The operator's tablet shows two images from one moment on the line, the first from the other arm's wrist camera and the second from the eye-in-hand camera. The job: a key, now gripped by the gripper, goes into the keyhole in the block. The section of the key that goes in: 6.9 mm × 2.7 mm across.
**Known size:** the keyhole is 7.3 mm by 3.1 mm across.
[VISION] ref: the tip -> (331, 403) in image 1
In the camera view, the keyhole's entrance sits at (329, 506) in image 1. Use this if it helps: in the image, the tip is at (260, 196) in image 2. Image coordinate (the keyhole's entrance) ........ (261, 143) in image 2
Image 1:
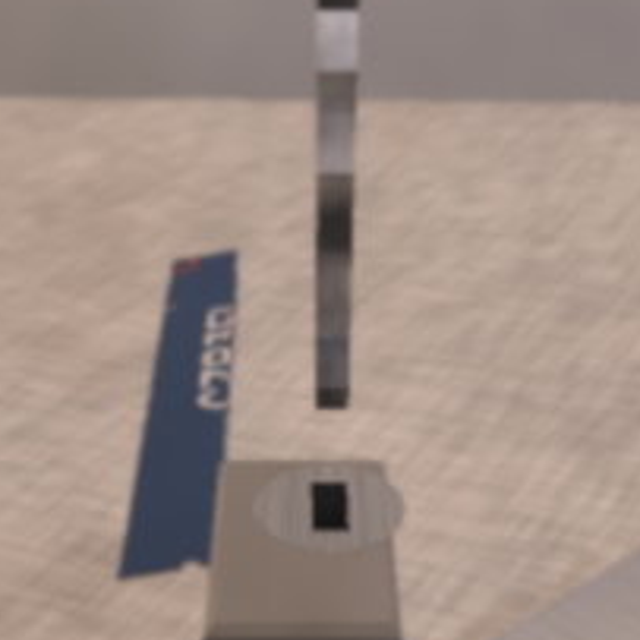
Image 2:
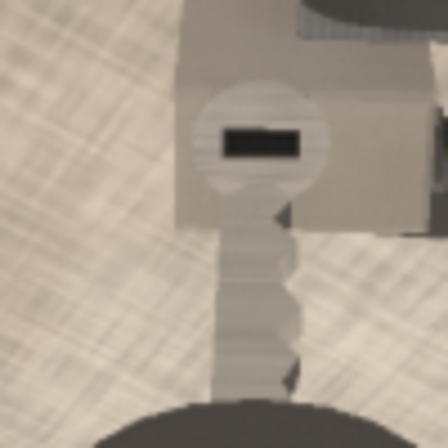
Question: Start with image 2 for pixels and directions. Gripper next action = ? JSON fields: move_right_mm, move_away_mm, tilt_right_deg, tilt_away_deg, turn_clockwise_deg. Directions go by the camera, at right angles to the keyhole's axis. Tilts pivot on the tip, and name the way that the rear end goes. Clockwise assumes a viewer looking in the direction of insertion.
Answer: {"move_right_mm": 0.0, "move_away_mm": 0.0, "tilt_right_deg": 0, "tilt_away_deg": 0, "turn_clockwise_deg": 0}
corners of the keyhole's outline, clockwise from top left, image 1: (311, 483), (346, 483), (349, 532), (311, 532)
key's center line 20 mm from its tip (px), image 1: (334, 160)
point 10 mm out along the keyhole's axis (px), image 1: (331, 404)
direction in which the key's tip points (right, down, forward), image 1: [0.00, 0.81, 0.58]
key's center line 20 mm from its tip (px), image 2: (259, 319)
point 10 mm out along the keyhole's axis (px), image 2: (260, 195)
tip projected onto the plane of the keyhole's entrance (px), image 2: (261, 143)
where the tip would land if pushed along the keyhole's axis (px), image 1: (329, 506)
